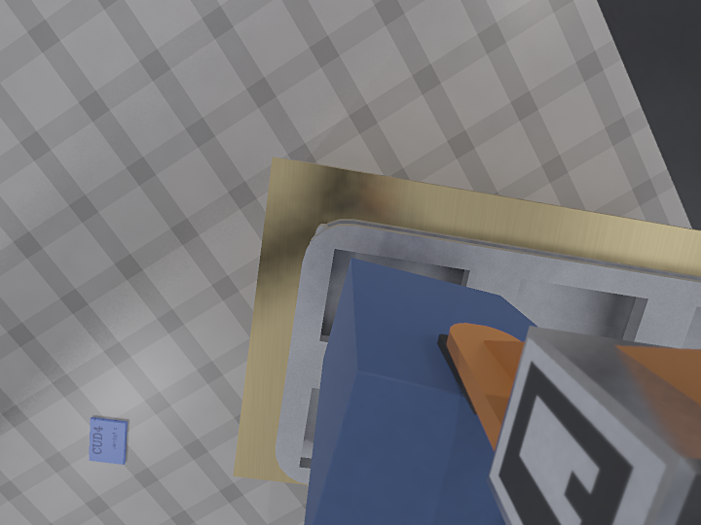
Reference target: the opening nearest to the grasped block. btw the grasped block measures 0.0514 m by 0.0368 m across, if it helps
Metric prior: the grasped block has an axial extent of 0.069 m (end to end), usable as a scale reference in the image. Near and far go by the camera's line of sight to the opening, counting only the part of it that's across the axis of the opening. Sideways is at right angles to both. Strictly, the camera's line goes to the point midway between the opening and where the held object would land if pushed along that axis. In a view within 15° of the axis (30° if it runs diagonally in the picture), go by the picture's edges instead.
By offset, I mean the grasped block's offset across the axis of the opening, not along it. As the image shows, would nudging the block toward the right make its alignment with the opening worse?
Yes
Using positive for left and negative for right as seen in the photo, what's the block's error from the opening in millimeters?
-3.1 mm
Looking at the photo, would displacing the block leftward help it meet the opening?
Yes
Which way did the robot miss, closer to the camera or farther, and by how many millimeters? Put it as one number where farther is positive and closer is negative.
+1.5 mm
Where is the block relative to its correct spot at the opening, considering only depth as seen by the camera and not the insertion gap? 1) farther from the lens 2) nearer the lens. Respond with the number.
1
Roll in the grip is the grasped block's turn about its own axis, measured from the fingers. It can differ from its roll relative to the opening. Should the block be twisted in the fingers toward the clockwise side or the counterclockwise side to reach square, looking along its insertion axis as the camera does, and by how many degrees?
the counterclockwise side, 5.4 degrees
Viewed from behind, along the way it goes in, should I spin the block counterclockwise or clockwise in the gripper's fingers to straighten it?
counterclockwise
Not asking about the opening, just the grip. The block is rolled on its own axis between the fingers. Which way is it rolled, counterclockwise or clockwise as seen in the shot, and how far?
Clockwise, 5.4°
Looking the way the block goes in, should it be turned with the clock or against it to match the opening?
Against it
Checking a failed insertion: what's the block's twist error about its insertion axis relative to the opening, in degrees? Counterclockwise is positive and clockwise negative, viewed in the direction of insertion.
-5.4°
